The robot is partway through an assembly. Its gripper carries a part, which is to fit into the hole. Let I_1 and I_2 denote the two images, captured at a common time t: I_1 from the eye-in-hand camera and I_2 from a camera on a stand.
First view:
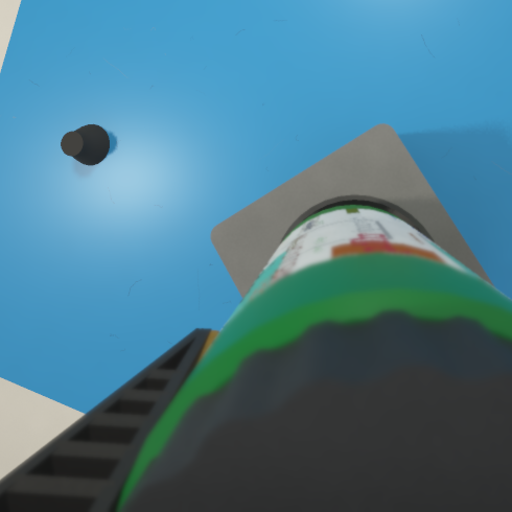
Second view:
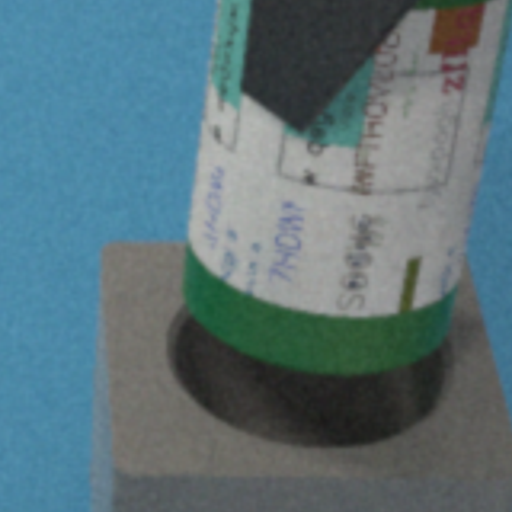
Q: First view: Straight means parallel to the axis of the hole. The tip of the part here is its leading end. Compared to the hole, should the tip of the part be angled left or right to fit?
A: Right.
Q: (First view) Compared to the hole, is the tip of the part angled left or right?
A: Left.
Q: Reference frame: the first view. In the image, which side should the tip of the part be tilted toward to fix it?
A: Right
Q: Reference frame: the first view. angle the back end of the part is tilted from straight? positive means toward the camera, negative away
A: +3°
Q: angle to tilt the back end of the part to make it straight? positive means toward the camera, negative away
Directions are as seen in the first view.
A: -3°
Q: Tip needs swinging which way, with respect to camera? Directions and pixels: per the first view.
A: Toward the camera.
